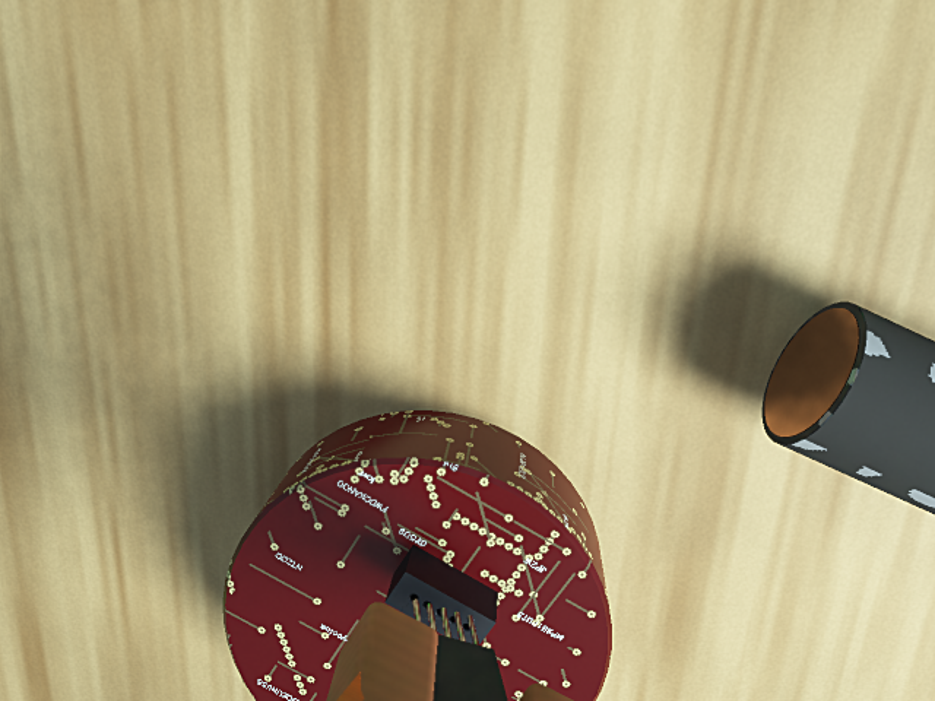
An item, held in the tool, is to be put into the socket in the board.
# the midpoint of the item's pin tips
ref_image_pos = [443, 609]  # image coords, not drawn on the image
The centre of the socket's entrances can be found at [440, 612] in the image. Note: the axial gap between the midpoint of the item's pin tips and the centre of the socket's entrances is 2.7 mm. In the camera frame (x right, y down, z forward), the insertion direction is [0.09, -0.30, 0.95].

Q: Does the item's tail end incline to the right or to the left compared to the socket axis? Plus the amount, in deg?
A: 17° right

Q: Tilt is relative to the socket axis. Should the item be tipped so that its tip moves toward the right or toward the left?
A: Its tip should move toward the right.

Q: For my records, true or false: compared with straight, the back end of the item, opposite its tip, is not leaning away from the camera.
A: False

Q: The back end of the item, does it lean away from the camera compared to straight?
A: Yes

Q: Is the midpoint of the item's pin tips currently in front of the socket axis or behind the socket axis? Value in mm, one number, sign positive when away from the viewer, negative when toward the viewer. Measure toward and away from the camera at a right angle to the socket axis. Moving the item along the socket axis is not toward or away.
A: -2.8

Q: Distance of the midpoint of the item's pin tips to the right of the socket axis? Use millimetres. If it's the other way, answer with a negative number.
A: 0.4

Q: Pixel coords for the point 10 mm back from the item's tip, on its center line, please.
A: [453, 661]

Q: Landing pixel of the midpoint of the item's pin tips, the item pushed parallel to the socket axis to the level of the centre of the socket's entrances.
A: [445, 599]

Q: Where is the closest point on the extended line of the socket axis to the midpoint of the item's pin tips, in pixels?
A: [438, 623]

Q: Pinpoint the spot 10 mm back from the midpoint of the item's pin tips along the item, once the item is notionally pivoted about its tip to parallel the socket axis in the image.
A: [435, 653]
